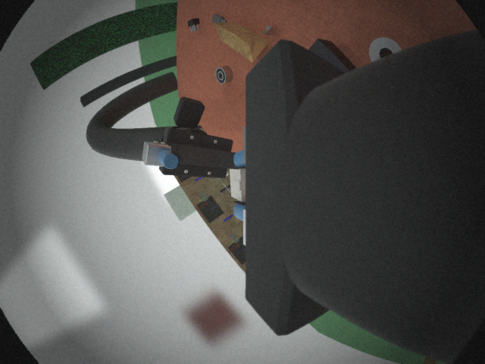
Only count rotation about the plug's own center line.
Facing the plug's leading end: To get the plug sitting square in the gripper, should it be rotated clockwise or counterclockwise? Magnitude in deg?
5.9° counterclockwise
